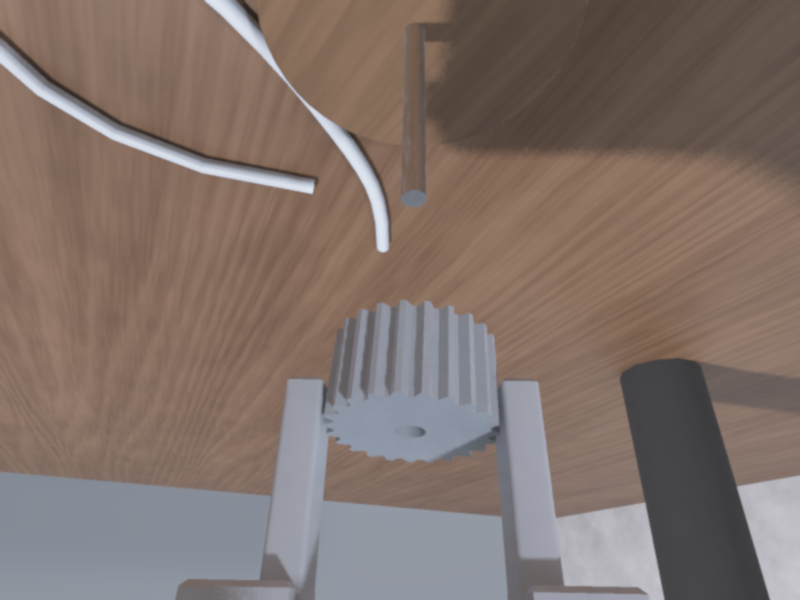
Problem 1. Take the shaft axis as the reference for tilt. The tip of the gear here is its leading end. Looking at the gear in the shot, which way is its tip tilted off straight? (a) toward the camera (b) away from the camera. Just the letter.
b
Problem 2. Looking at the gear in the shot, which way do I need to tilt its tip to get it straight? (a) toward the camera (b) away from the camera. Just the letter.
a
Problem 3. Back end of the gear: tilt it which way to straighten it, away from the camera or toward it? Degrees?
Away from the camera, 6°
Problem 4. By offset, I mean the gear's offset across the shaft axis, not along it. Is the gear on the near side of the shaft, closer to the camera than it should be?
No
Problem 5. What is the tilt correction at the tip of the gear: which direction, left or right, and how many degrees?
Left, 2°
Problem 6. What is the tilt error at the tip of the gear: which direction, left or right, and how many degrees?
Right, 2°
